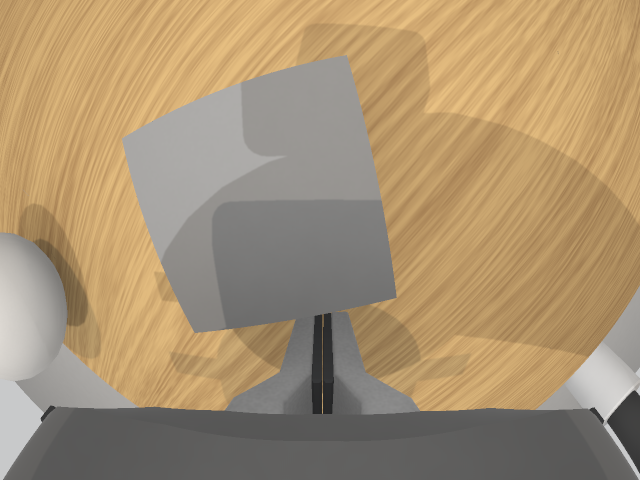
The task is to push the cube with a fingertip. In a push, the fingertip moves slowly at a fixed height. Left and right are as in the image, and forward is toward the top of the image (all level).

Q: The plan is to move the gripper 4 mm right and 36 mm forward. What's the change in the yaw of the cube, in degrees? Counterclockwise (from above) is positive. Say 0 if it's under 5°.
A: 19
